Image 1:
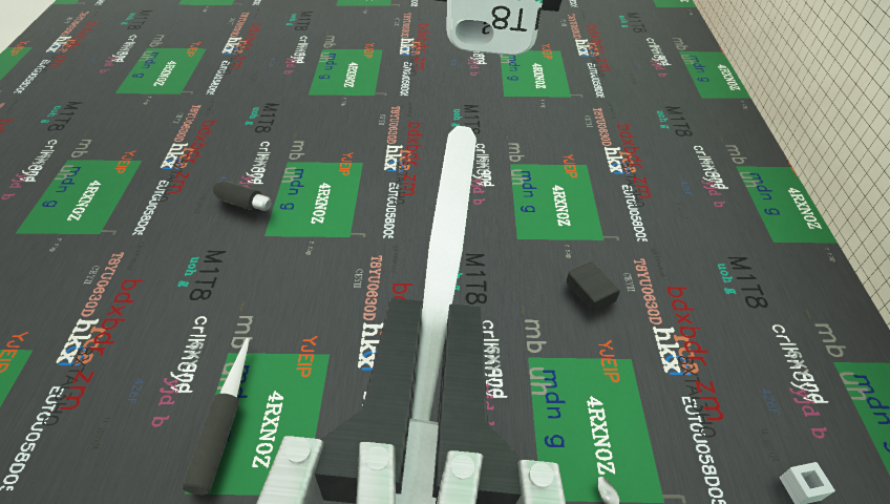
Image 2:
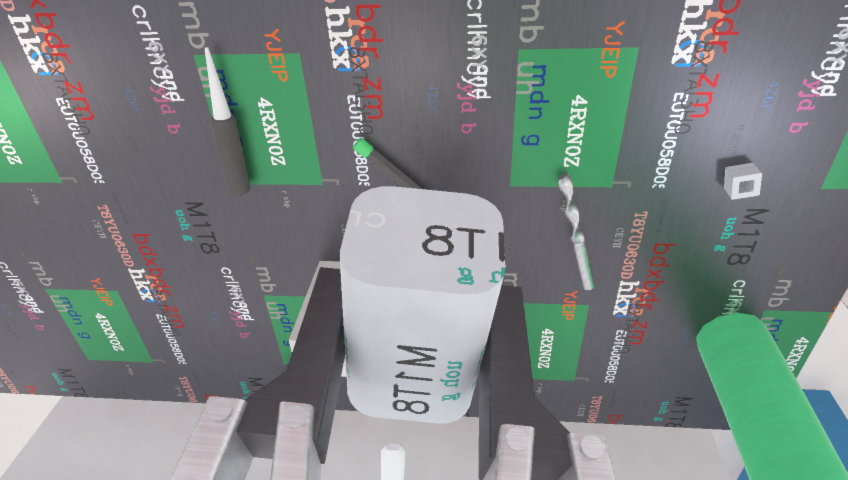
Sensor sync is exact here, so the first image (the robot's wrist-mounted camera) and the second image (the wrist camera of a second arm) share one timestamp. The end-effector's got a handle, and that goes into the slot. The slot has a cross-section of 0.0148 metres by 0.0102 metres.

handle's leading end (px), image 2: (393, 447)

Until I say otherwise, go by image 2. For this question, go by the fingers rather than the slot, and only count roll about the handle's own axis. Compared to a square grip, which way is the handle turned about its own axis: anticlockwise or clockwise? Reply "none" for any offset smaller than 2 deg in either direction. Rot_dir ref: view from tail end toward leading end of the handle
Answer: none

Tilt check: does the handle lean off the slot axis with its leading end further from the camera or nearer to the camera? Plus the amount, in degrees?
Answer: 3.7 deg further

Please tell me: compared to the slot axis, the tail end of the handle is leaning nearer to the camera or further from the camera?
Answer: nearer
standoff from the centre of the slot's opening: 0.056 m
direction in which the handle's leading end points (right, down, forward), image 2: [0.05, -0.75, -0.66]

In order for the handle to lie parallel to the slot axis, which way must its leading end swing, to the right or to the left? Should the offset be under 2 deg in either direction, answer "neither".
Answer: neither
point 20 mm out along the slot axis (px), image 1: (468, 65)
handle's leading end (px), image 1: (463, 129)
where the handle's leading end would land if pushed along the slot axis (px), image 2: (398, 362)

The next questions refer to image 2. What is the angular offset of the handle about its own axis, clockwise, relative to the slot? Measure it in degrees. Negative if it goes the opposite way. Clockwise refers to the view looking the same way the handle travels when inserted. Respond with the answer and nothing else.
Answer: +2.7

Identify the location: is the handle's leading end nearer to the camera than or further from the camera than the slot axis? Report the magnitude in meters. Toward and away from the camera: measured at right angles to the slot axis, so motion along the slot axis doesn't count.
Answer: 0.003 m nearer

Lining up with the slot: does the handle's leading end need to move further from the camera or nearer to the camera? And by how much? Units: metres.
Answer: 0.003 m further
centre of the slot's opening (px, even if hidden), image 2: (391, 353)

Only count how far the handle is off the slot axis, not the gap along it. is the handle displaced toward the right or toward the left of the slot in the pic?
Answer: toward the right
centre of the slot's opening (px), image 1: (474, 32)
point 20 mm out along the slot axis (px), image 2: (390, 388)
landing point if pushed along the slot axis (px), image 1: (481, 26)
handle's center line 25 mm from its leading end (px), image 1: (455, 184)
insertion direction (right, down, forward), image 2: [0.07, -0.70, -0.71]
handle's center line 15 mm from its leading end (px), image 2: (392, 466)

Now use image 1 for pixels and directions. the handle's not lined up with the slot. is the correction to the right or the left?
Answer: to the left
